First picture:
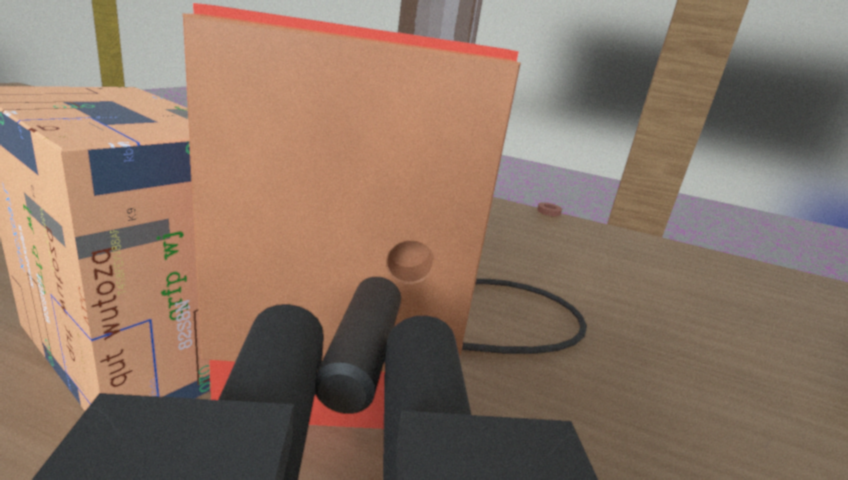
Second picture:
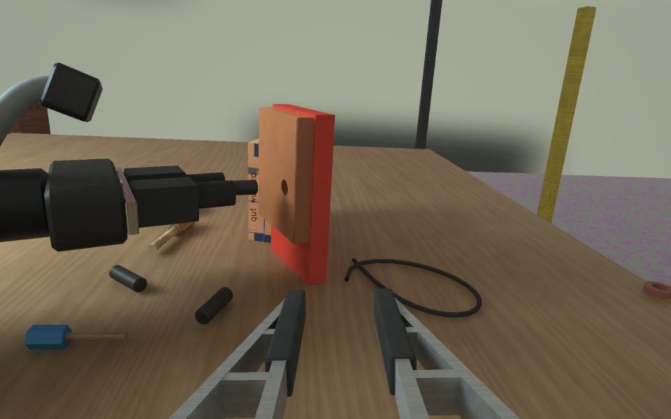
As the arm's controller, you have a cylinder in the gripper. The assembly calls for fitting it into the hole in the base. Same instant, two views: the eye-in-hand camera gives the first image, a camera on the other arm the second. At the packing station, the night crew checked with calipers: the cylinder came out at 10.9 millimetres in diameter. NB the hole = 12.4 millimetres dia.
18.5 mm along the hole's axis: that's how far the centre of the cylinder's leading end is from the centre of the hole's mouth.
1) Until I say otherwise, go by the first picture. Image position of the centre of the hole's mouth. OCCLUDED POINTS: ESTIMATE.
[410, 262]
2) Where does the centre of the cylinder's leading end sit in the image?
[379, 294]
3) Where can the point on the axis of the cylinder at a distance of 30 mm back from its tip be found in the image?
[348, 376]
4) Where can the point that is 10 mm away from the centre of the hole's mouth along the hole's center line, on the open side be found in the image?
[411, 280]
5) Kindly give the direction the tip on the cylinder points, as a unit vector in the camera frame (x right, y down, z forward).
[0.10, -0.37, 0.92]
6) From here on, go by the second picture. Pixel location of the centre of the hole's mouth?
[284, 188]
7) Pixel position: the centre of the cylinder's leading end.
[256, 187]
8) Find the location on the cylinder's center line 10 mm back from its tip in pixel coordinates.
[243, 187]
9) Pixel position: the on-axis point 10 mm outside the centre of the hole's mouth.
[271, 189]
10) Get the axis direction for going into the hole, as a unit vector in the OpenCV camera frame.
[0.87, -0.10, 0.48]
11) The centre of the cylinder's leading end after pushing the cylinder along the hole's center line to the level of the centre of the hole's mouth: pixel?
[280, 185]
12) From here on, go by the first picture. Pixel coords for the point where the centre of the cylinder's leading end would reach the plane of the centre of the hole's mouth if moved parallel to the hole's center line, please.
[380, 259]
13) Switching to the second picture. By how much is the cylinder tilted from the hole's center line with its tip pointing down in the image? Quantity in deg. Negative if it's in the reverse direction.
3
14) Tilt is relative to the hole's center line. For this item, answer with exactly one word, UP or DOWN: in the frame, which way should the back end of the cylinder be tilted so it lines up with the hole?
DOWN
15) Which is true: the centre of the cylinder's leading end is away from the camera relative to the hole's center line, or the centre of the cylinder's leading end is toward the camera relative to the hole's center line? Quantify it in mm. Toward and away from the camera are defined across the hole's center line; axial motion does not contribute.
away, 8 mm
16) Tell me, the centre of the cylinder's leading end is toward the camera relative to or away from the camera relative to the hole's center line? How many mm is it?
away, 8 mm
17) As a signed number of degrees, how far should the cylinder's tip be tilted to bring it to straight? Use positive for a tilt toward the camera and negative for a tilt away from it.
-9°
